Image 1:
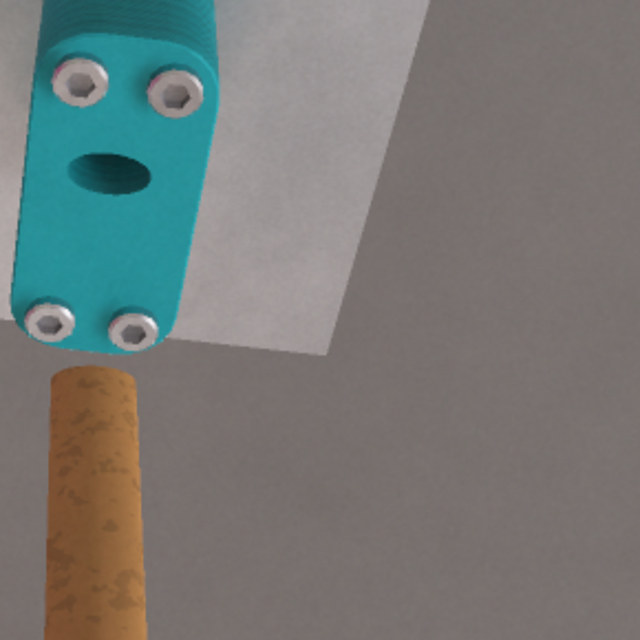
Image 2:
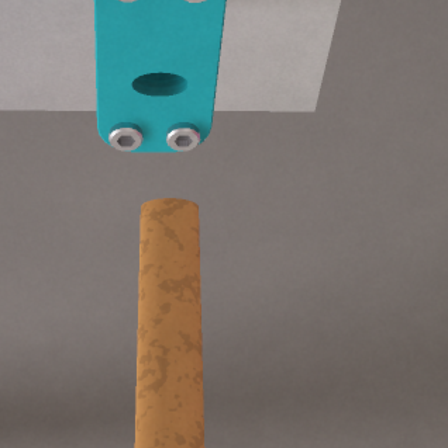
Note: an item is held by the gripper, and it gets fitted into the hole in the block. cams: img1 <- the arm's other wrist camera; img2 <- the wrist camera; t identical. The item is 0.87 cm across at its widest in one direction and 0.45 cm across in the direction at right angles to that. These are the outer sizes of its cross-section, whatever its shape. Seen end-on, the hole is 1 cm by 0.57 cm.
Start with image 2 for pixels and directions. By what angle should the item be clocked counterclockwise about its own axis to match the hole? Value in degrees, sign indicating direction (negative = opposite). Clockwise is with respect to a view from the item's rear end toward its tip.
-3

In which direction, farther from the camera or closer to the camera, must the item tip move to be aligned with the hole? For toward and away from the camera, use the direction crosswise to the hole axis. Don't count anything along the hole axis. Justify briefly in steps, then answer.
Image 2: tip at (169, 207), hole at (160, 84)
Image 1: tip at (93, 382), hole at (109, 174)
Let g be the gap along the axis, d the offset away from image 2's camera, and s the offset to the right in image 2
s ≈ 0.6 mm
In image 2 it looks 18.4 mm out along the axis: 0.69 g + 0.72 d = 18.4
In image 1 it looks 21.2 mm out along the axis: 0.55 g - 0.83 d - 0.01 s = 21.2
Solving: g = 31.5 mm, d = -4.7 mm
So: farther

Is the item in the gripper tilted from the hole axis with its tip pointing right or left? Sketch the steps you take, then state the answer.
Tip at (169, 207)
30 mm back along its center line: (169, 386)
If it were straight, that would be at (178, 385)
The difference has a component of 9.2 px left
At about 7.66 px/mm, that's 9.2 / 7.66 = 1.2 mm
Its rear end leans asin(1.2 / 30) = 2° that way, so its tip points right
So: right

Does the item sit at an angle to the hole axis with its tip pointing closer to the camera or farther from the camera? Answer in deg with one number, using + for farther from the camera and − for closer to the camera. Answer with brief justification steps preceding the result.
Tip at (169, 207)
30 mm back along its center line: (169, 386)
If it were straight, that would be at (178, 385)
The difference has a component of 0.1 px farther from the camera
At about 3.62 px/mm, that's 0.1 / 3.62 = 0.0 mm
Its rear end leans asin(0.0 / 30) = 0° that way
So: 0
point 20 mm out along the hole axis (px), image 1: (104, 278)
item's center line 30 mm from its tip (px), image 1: (95, 614)
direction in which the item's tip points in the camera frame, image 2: [0.00, -0.79, 0.61]
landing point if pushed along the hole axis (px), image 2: (162, 65)
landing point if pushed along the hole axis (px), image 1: (102, 205)
